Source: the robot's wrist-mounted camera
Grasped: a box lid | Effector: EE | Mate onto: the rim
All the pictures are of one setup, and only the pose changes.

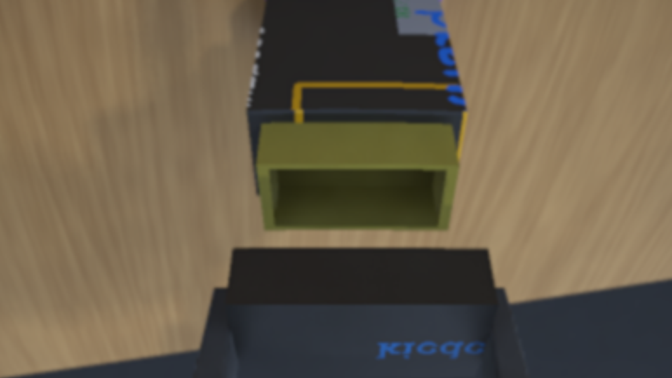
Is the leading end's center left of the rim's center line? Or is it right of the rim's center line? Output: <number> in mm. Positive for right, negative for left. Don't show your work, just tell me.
0.0
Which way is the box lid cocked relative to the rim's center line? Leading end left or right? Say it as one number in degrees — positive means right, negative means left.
0
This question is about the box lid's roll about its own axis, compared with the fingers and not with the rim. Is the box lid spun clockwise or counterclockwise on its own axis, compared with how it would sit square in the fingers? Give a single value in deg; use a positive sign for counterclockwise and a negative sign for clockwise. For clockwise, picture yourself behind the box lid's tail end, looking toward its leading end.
0

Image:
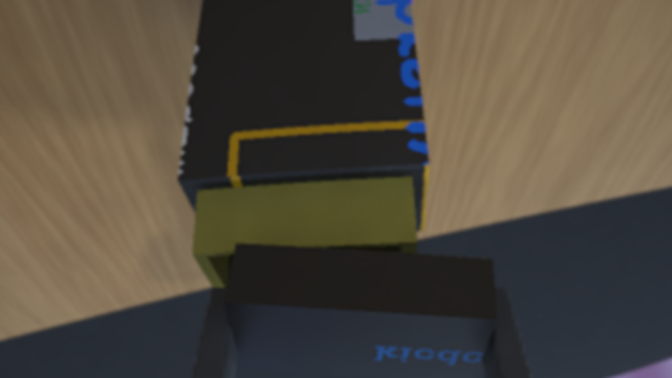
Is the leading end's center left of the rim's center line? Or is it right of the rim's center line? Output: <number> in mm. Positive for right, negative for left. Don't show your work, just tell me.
+10.0
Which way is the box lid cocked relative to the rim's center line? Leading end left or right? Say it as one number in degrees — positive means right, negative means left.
+5
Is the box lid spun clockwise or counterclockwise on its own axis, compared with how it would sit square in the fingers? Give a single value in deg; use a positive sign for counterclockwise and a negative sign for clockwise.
0

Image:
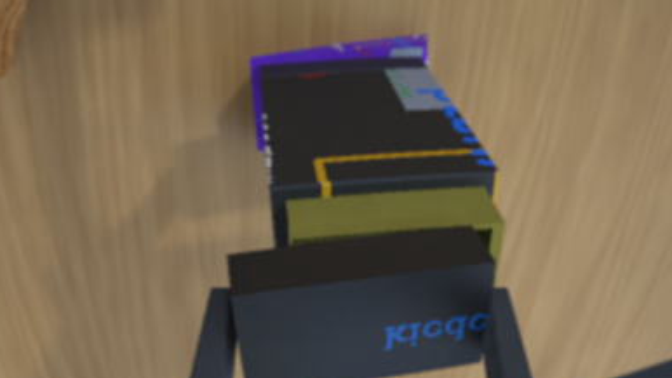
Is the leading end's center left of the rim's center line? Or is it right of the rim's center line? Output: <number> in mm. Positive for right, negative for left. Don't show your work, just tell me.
-9.5
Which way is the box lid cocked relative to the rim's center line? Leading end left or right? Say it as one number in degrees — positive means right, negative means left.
-4
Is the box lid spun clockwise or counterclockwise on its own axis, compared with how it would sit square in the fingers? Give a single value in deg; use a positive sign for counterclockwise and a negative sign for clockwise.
+1
